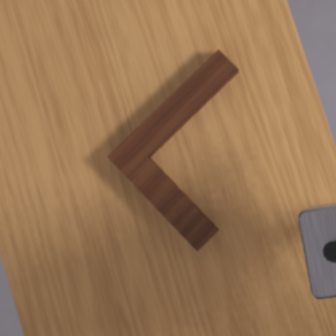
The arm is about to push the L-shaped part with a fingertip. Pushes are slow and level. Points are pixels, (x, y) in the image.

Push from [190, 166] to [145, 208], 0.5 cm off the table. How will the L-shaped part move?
It slides, and turns clockwise by about 20° (seen from above).
